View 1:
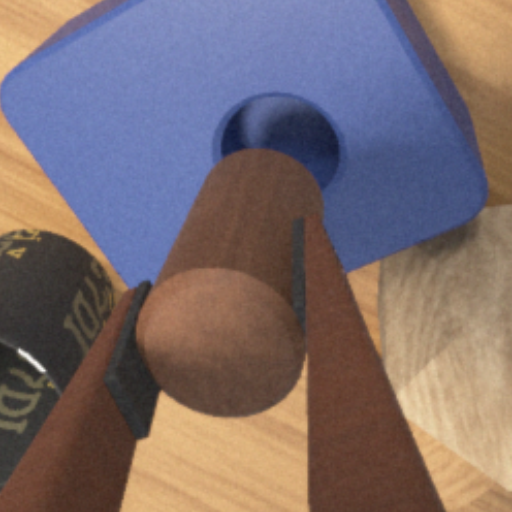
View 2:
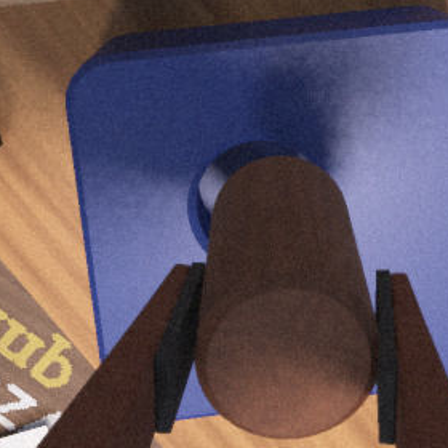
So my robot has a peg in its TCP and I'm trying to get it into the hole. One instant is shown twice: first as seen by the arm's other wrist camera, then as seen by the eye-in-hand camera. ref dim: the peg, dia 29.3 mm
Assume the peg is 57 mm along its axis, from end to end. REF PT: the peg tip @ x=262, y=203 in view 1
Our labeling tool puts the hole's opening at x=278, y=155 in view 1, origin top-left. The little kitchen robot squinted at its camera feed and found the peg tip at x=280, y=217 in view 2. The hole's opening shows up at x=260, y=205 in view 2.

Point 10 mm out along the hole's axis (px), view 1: x=274, y=174
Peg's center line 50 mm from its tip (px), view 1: x=225, y=326
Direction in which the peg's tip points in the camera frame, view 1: [0.15, -0.27, 0.95]
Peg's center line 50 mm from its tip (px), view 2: x=287, y=338
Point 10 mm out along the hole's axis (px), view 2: x=262, y=219
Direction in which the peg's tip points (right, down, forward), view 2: [-0.05, -0.23, 0.97]
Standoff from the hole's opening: 17.2 mm
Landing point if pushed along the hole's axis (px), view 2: x=275, y=193
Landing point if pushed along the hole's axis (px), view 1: x=271, y=169

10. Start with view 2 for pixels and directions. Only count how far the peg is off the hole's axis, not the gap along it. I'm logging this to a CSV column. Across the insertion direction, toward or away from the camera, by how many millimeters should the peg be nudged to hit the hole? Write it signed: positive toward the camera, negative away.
-2.2

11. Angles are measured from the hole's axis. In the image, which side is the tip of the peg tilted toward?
Right

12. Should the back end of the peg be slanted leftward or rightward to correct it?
It should be slanted rightward.

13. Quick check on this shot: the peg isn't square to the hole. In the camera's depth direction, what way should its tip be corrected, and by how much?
Away from the camera, 4°

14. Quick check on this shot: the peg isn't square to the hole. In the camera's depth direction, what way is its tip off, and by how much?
Toward the camera, 4°

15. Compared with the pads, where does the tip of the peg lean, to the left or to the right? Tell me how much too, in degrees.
Left, 6°
